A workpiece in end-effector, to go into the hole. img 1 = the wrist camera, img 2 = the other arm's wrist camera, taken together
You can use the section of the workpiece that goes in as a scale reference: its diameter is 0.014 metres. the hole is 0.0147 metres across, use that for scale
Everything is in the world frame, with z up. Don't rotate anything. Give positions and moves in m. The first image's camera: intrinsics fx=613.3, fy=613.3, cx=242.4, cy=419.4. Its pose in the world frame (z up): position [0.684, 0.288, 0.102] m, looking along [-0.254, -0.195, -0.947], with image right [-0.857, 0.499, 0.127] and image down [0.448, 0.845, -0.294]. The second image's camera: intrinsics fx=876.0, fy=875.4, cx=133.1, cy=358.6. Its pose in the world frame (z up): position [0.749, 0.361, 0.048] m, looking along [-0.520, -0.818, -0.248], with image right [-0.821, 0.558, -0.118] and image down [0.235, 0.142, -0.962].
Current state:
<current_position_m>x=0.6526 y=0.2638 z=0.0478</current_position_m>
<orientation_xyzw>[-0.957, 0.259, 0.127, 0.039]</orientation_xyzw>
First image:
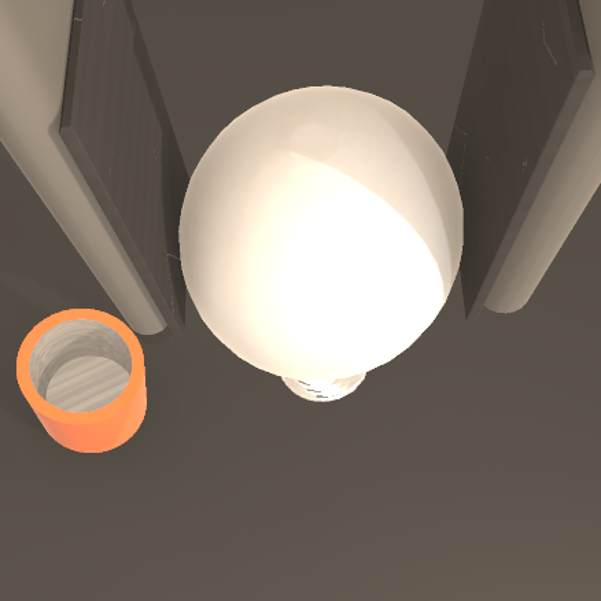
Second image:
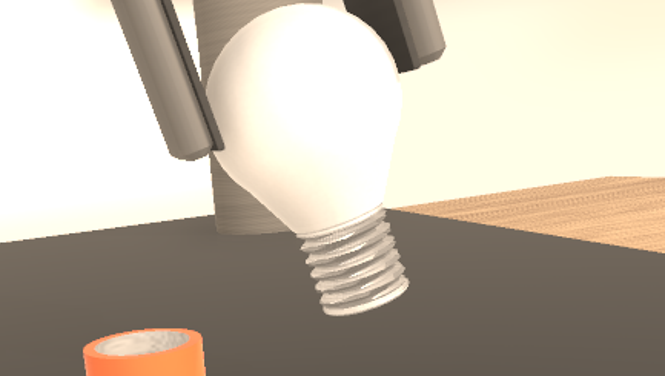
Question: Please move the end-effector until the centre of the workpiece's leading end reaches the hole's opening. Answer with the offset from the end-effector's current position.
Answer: x=0.0318 y=-0.0164 z=-0.0018
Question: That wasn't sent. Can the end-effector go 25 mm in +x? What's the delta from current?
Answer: x=0.0250 y=0.0000 z=0.0000
